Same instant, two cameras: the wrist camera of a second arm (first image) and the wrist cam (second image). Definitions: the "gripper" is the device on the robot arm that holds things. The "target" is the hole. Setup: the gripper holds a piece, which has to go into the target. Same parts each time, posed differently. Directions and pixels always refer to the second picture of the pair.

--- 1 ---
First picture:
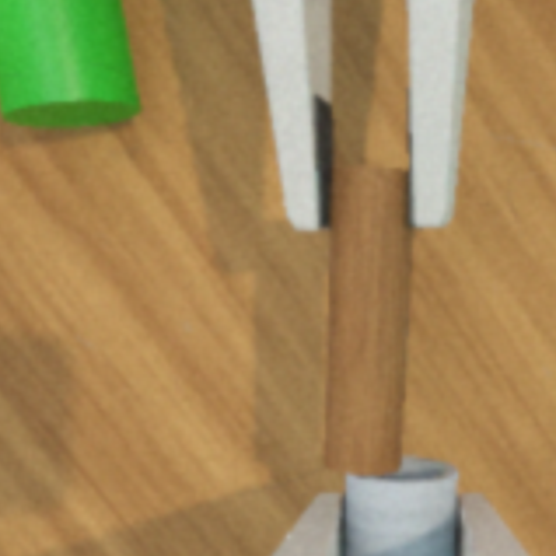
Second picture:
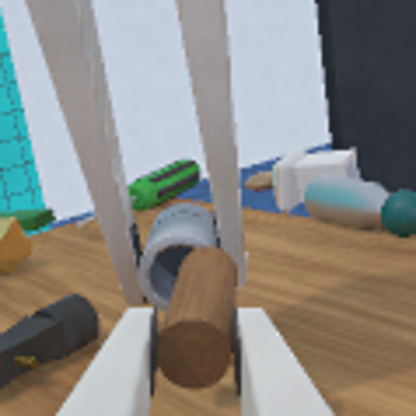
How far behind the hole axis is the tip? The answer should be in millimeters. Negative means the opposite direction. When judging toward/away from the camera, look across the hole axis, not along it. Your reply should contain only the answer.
-1.4
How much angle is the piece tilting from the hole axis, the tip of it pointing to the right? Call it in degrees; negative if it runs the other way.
2
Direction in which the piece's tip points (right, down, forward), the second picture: [0.08, -0.33, 0.94]

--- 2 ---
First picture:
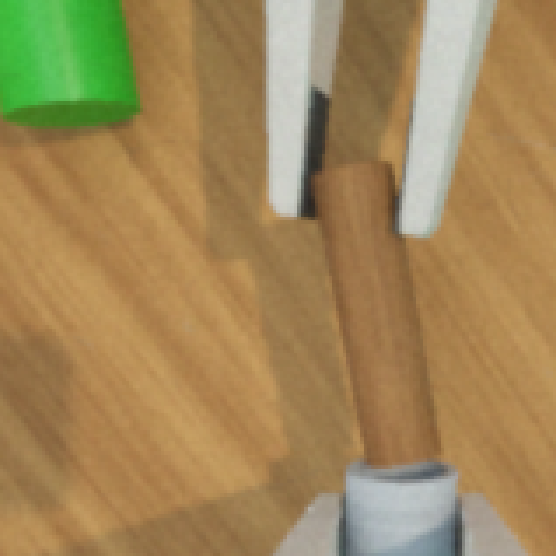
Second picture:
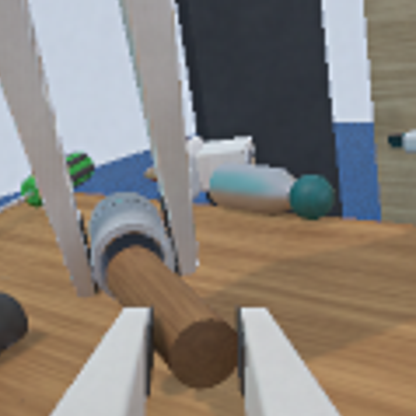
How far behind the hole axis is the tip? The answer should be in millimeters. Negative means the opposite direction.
2.1
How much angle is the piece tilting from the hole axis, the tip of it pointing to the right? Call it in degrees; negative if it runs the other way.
-11
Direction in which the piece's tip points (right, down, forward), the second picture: [-0.32, -0.32, 0.89]

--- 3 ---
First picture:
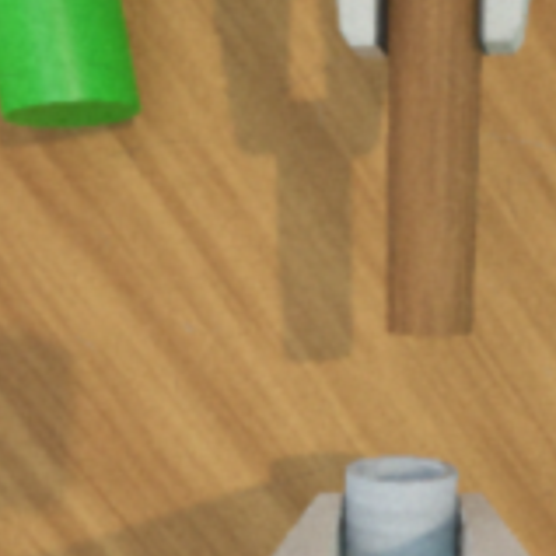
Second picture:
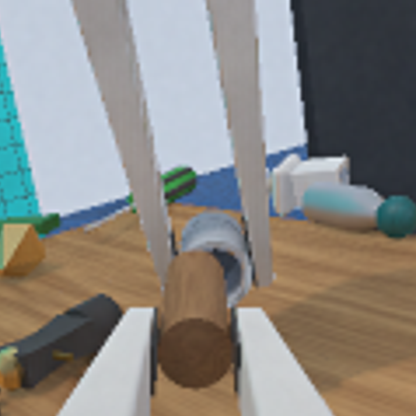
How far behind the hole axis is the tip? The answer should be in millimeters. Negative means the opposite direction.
-7.8
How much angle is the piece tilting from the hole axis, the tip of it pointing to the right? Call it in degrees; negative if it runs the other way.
0
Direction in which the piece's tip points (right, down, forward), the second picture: [0.00, -0.31, 0.95]

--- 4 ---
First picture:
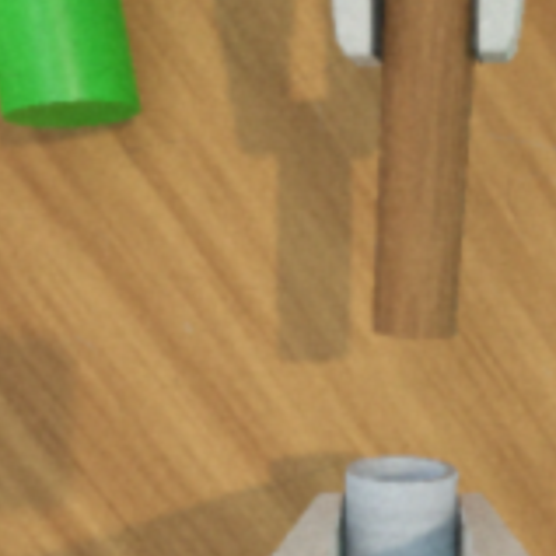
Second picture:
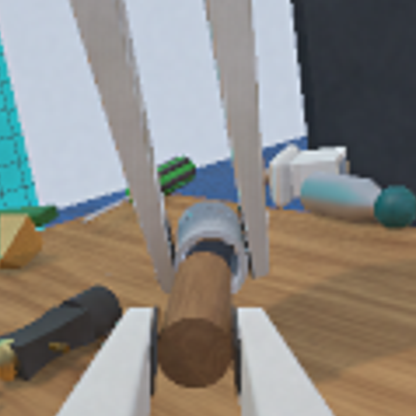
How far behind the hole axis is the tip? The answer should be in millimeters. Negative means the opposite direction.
-4.4
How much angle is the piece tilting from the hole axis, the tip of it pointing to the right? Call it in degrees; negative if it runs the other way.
2
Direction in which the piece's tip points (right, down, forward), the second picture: [0.05, -0.30, 0.95]

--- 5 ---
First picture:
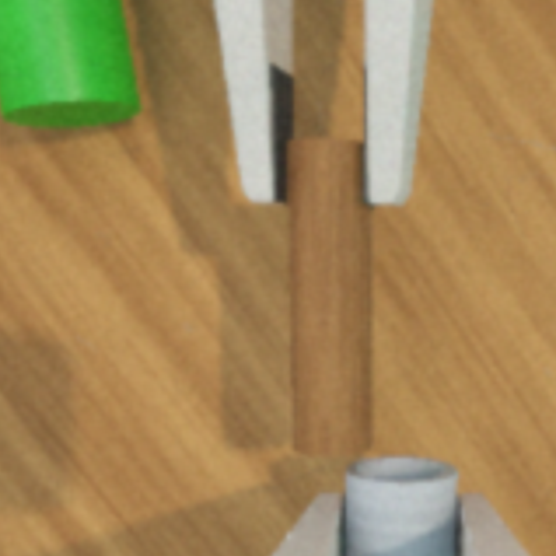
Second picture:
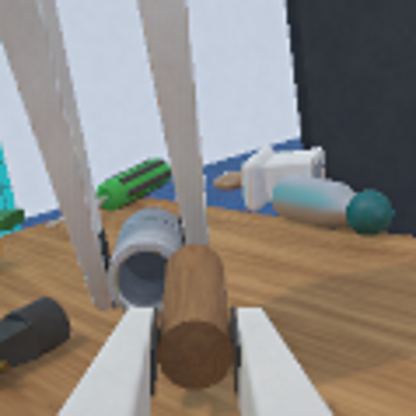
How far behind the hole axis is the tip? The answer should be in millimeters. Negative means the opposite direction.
-4.8
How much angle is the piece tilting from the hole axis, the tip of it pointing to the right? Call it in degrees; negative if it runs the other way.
0
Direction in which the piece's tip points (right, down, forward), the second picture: [0.00, -0.34, 0.94]

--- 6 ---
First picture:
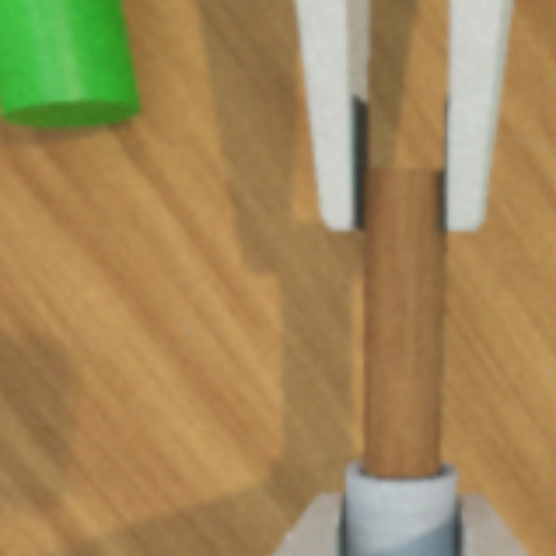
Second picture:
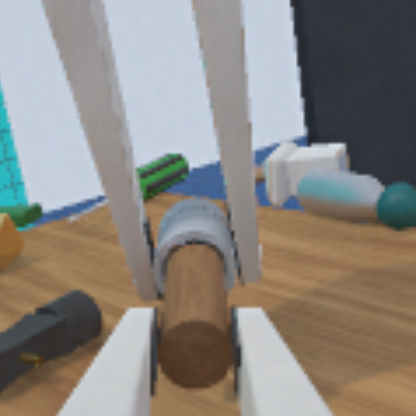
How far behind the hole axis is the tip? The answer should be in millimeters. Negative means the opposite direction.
0.0
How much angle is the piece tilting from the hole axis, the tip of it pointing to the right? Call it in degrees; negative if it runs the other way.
0
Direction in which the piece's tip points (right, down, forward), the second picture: [0.00, -0.34, 0.94]
